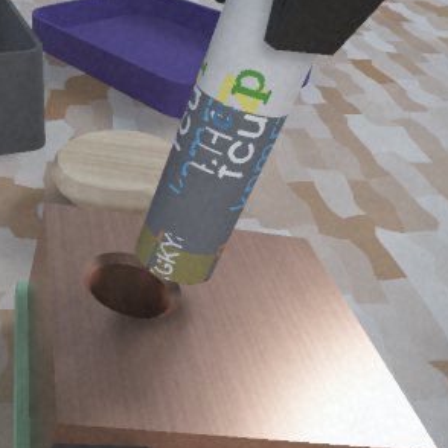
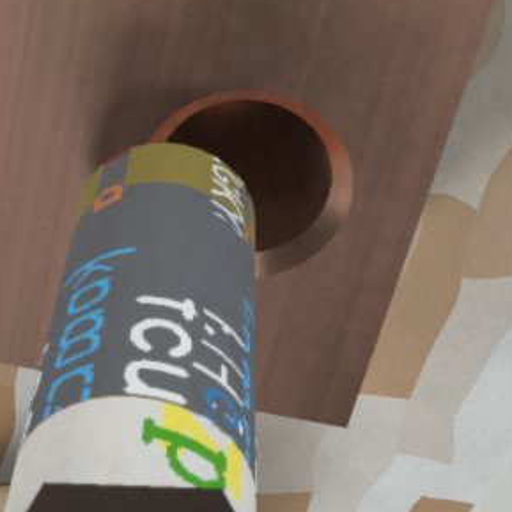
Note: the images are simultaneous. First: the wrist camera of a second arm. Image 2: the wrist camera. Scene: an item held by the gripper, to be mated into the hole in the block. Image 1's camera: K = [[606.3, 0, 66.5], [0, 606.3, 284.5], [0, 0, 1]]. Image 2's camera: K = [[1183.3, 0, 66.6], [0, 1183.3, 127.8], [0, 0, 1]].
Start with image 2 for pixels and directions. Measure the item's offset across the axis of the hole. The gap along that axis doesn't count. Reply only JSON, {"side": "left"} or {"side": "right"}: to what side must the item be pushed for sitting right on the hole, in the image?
{"side": "right"}
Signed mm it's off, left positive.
8.3 mm
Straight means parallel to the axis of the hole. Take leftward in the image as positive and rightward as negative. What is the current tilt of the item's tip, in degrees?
-3°
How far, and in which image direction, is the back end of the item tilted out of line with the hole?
3° to the left
